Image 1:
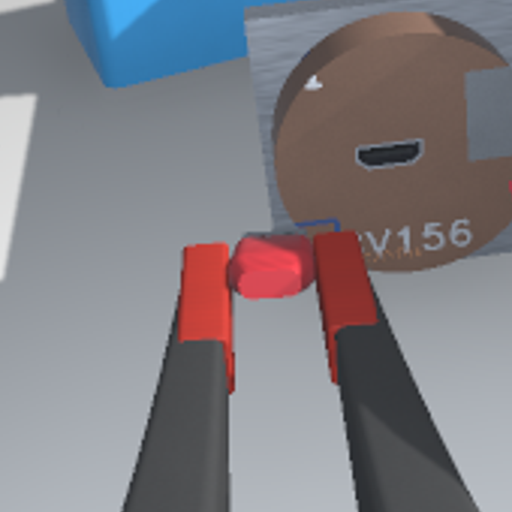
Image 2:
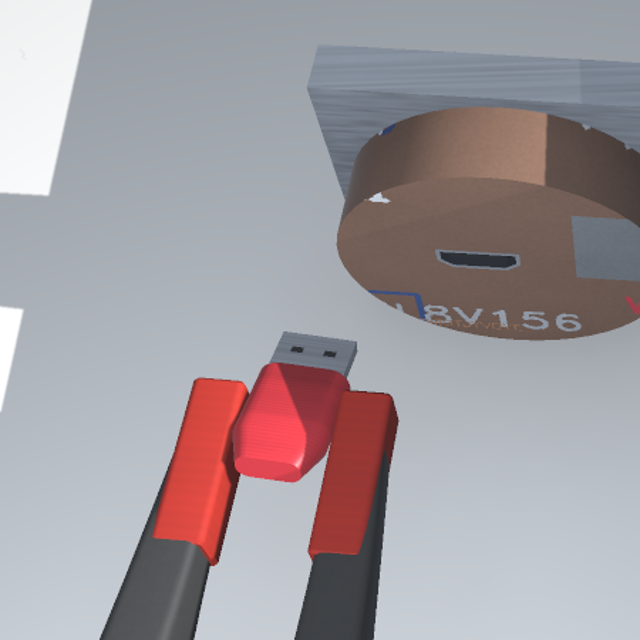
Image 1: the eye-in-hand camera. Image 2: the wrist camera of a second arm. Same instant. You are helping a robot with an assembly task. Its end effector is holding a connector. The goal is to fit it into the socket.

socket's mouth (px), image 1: [389, 154]
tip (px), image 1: [275, 240]
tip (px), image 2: [321, 343]
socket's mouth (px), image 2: [478, 260]
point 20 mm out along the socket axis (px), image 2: [463, 357]
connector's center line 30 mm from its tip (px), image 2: [268, 469]
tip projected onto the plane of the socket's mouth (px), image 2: [337, 274]
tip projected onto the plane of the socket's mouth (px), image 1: [271, 204]
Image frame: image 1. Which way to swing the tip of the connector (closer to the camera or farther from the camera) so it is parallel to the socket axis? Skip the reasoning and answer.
closer
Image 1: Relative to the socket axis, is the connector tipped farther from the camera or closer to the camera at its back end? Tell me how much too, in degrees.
closer, 19°
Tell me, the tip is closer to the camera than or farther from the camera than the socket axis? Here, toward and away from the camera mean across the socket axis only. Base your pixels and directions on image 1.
farther
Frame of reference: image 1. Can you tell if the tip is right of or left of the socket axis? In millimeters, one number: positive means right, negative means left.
-30
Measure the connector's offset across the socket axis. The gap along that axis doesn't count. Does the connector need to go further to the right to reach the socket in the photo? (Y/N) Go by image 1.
Y
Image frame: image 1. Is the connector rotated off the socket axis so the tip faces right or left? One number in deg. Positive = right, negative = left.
1
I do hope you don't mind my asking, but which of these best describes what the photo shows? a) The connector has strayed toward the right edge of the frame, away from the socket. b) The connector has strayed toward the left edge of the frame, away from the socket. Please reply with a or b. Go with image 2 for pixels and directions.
b
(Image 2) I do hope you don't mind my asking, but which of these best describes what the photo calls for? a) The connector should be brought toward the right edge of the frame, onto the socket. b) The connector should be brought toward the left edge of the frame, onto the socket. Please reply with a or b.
a
